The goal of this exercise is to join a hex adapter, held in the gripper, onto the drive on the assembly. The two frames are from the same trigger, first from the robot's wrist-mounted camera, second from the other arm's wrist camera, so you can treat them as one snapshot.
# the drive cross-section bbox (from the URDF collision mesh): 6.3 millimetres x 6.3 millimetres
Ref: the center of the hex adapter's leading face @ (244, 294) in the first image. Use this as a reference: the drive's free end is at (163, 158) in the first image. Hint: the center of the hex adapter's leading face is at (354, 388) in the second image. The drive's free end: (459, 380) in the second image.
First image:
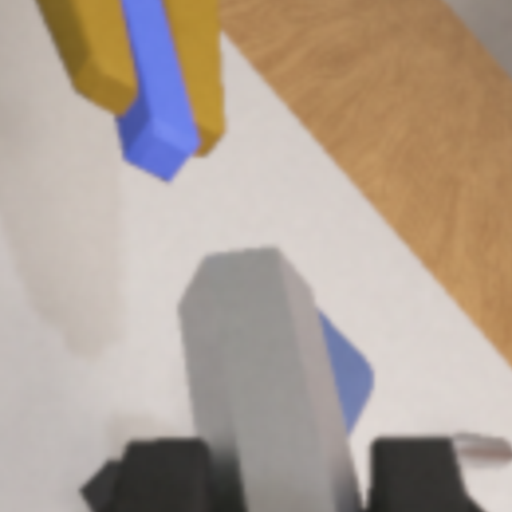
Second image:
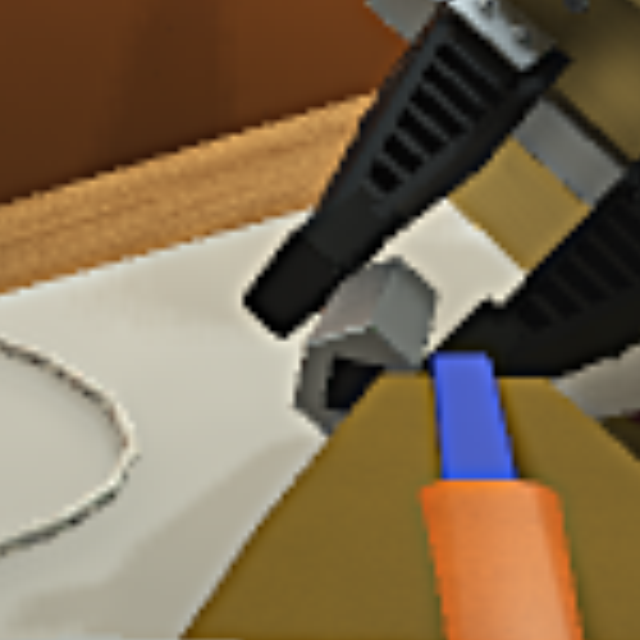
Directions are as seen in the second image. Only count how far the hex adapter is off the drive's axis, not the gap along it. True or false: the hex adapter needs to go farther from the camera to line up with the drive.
False
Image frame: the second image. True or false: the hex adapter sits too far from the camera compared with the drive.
True
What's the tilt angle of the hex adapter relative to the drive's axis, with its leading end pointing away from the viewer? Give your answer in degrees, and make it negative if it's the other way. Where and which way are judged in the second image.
0
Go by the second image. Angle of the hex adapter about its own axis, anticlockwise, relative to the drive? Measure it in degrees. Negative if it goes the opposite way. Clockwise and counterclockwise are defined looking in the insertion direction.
+11
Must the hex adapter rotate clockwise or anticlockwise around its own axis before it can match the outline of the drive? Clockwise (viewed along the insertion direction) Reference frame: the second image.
clockwise
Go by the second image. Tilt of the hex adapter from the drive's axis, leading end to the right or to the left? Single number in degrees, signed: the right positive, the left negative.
-5
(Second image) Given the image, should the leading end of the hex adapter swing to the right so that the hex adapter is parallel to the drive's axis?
yes
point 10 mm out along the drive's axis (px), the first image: (179, 223)
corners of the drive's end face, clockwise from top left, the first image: (156, 130), (195, 151), (169, 185), (130, 166)
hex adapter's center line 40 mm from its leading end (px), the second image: (385, 313)
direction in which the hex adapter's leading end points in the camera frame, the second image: [-0.13, 0.19, -0.97]
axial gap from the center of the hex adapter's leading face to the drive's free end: 11.1 mm
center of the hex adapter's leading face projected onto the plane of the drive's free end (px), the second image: (352, 415)
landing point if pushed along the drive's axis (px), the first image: (225, 227)
